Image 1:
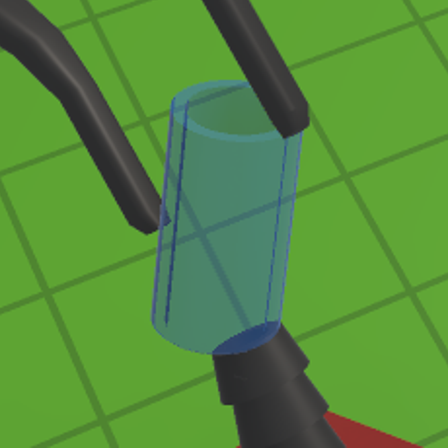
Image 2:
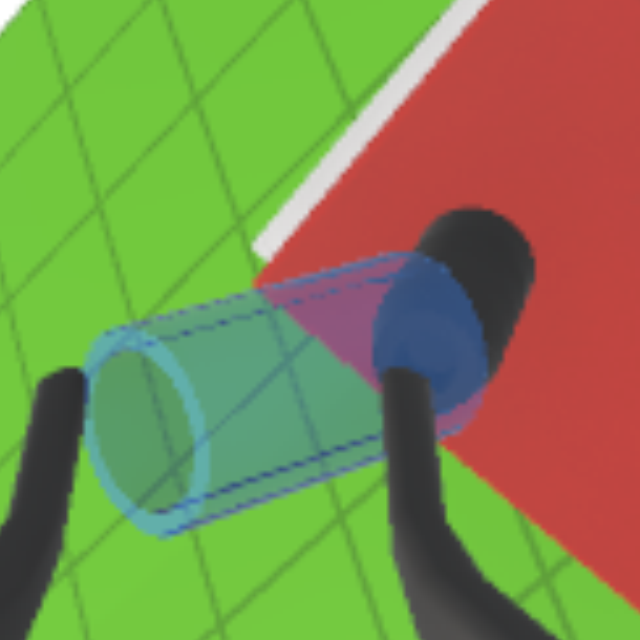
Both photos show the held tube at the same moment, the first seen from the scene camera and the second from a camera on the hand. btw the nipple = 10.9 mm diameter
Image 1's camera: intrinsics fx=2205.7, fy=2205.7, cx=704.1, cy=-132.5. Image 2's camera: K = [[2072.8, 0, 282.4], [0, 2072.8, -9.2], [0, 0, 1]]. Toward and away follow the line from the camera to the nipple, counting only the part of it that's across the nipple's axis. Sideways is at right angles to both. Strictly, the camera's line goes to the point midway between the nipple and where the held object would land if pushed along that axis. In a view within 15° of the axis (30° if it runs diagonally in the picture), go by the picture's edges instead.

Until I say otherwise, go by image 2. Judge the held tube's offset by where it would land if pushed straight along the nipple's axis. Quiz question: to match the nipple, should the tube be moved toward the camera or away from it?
Away from it
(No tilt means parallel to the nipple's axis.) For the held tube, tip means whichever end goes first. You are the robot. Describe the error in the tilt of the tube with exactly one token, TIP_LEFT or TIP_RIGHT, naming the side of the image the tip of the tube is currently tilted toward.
TIP_RIGHT
